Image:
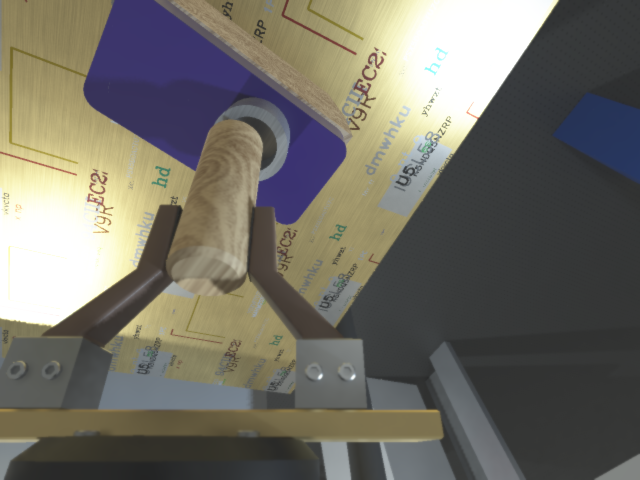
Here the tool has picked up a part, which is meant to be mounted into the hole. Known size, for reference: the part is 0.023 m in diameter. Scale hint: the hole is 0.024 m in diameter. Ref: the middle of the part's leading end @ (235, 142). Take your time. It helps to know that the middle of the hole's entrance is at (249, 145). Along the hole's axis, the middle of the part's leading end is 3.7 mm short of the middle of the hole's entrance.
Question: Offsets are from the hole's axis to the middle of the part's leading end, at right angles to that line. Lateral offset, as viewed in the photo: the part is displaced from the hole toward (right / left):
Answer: Left
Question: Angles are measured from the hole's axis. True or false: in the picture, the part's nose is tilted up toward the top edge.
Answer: True
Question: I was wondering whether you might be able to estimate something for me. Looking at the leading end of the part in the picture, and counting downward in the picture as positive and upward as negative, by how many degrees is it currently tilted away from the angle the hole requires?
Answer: -17°
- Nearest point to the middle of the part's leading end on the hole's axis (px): (248, 147)
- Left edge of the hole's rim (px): (221, 145)
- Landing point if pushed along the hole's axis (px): (237, 140)
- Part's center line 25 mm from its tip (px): (227, 179)
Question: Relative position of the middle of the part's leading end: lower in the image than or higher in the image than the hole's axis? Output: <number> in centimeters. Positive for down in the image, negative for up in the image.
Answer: -0.22
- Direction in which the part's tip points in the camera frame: [-0.02, -0.74, 0.67]
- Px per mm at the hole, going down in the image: 2.3
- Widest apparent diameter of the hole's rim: 58 px
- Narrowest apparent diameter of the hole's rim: 53 px
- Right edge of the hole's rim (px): (277, 145)
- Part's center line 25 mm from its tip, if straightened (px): (223, 160)
